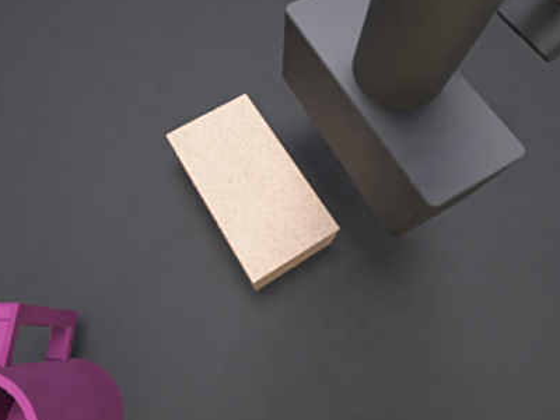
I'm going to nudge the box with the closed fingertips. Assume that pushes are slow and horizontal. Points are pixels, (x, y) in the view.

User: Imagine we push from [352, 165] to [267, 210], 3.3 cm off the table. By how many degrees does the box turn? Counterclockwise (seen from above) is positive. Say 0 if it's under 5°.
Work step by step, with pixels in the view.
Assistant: In the view, it goes mostly left.
The center of mass is at [250, 190]. Projected to the push's height, it's at [249, 185].
The push's line passes below the center of mass.
Pushing left, below the center of mass, turns it clockwise.
Answer: -24
